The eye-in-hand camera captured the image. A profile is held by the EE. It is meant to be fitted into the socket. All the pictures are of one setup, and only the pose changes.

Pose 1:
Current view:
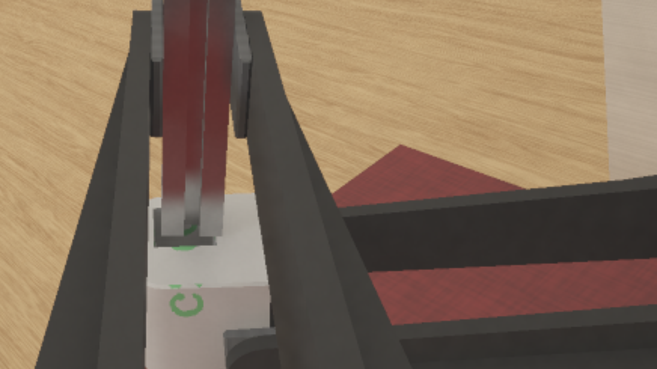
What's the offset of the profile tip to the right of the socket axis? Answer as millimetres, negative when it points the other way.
1
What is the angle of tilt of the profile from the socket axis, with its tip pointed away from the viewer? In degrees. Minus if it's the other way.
2
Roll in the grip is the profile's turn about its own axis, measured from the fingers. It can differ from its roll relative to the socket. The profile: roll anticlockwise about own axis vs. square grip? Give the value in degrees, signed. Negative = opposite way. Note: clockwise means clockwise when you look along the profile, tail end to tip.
0
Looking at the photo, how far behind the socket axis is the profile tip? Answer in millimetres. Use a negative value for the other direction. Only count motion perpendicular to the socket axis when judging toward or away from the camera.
1
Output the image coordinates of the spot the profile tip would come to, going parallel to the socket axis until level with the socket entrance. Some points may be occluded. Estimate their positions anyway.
(191, 222)

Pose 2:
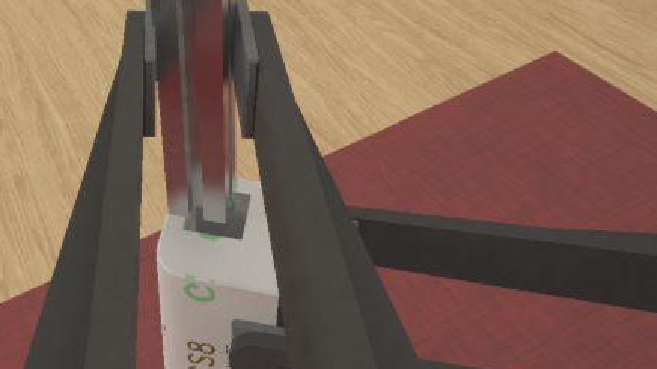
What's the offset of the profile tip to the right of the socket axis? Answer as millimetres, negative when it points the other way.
-3
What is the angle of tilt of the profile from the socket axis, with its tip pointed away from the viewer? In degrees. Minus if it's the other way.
-1
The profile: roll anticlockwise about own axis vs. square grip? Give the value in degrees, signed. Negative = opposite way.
-14
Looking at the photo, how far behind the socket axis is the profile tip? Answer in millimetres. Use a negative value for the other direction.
1
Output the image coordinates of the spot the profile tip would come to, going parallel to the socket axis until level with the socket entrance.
(202, 208)

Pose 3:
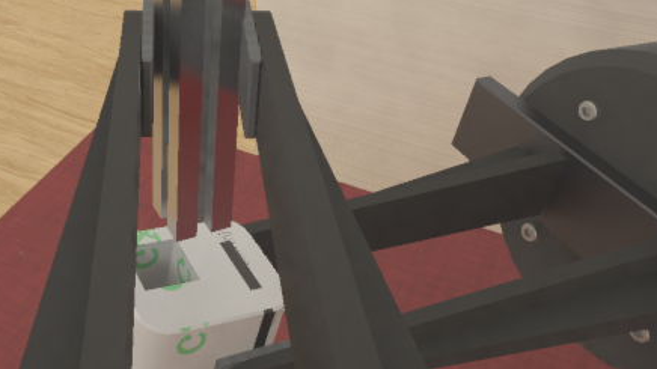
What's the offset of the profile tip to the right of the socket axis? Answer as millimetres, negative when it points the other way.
3
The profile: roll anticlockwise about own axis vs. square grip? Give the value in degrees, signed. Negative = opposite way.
23
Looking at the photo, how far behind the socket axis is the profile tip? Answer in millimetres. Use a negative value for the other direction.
2
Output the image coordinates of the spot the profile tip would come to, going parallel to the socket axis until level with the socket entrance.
(181, 258)

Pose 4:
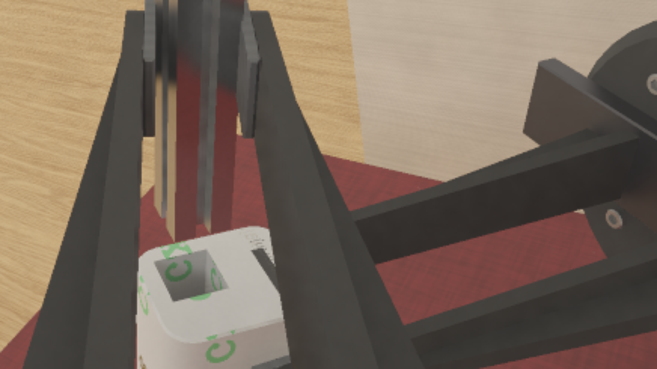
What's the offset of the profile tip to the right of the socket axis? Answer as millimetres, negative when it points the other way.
0
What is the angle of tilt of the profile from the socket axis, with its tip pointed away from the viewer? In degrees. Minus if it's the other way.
0
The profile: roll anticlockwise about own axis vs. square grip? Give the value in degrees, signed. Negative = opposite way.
19
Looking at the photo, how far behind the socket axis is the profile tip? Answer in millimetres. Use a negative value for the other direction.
0
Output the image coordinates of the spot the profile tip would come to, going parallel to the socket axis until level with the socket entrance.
(190, 273)

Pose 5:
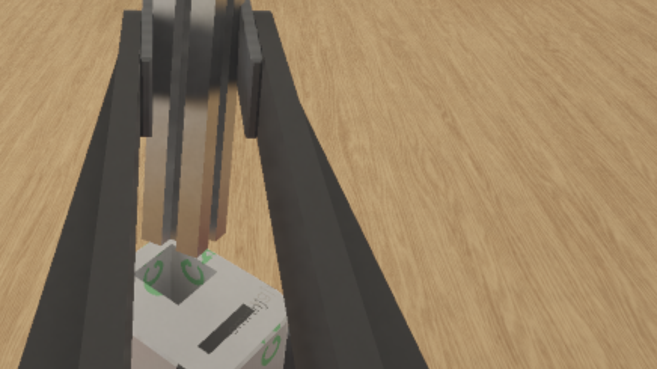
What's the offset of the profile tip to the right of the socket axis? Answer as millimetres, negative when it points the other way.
1
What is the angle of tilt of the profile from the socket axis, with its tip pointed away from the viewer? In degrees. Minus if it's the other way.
-14
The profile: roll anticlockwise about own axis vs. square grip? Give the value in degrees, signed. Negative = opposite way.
-30
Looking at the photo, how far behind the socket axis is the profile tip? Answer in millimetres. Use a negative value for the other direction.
-3
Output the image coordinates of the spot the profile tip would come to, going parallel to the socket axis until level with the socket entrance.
(182, 286)

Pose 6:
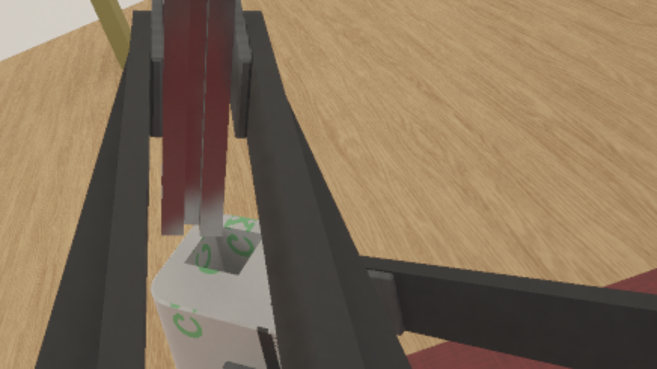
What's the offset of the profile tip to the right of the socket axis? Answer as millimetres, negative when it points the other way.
-4
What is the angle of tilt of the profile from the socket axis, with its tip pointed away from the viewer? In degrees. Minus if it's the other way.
5
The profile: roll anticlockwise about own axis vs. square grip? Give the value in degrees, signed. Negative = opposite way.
0
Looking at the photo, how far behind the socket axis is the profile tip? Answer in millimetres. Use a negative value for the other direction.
3
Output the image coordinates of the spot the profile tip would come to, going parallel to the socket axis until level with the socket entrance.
(198, 244)

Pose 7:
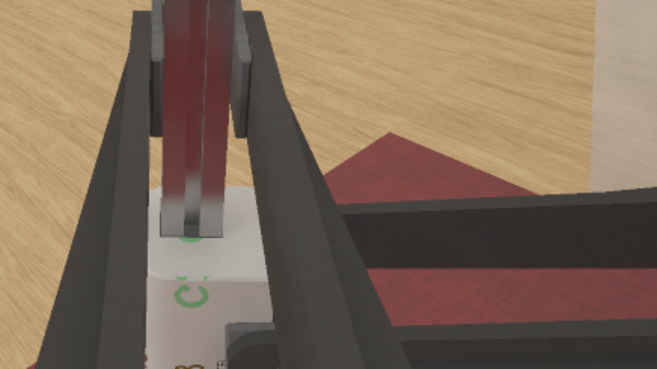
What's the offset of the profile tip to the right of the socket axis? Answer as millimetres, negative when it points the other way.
0
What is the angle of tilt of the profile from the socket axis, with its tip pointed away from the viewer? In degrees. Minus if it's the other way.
0
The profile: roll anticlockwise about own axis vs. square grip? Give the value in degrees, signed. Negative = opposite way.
0
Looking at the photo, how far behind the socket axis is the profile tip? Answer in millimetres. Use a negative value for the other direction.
0
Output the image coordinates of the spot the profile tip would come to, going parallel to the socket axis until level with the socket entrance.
(190, 216)

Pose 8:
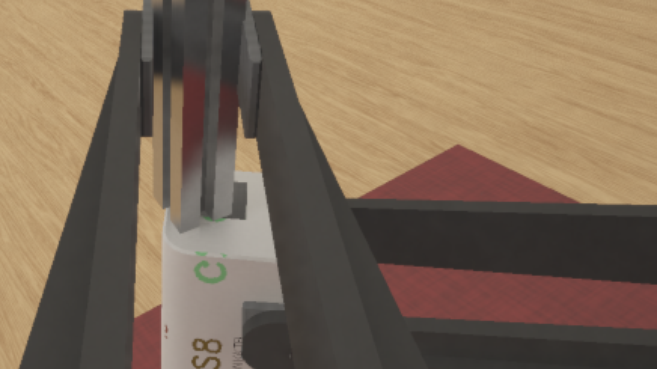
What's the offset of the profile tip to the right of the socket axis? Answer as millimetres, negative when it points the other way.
-4
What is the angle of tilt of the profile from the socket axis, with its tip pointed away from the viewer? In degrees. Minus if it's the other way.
6
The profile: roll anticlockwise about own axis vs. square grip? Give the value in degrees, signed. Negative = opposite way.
28
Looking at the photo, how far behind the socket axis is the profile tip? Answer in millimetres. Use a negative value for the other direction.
-3
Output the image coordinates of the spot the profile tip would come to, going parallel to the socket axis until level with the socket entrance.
(191, 208)
